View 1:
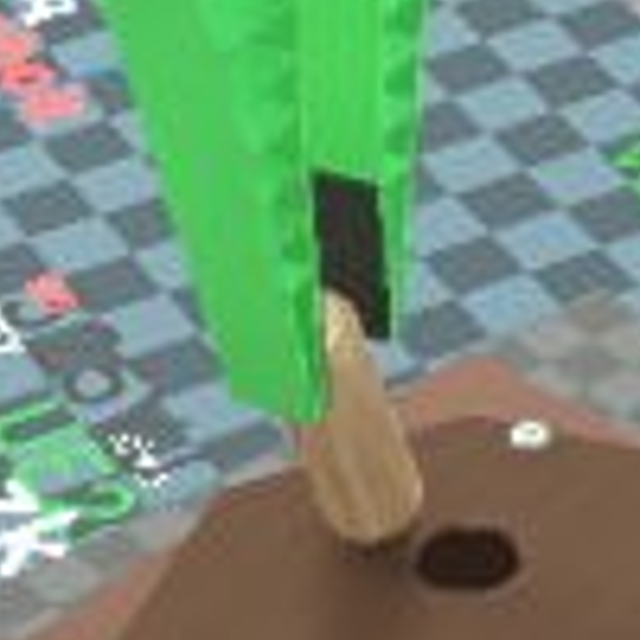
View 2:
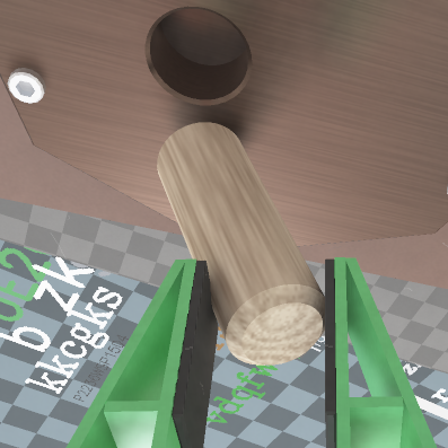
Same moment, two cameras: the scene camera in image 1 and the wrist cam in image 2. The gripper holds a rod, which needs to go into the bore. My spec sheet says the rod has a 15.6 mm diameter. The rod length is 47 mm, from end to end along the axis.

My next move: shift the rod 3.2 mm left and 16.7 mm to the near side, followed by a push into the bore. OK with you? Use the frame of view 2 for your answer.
No. Tilt the rod's rear end 20 degrees left and 7 degrees to the far side, pivoting on its tip. Then make that move, and push it straight in.
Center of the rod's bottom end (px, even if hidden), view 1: (374, 503)
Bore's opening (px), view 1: (467, 557)
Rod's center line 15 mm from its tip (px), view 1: (353, 449)
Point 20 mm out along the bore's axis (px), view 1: (461, 451)
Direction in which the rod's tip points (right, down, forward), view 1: [0.27, 0.49, 0.83]
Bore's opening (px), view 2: (199, 58)
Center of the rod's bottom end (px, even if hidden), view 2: (198, 156)
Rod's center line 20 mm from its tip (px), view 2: (229, 222)
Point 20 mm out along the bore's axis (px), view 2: (184, 125)
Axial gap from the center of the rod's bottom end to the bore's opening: 3.5 mm
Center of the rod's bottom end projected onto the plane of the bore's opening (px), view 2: (200, 145)
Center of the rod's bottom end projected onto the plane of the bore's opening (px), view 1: (376, 521)
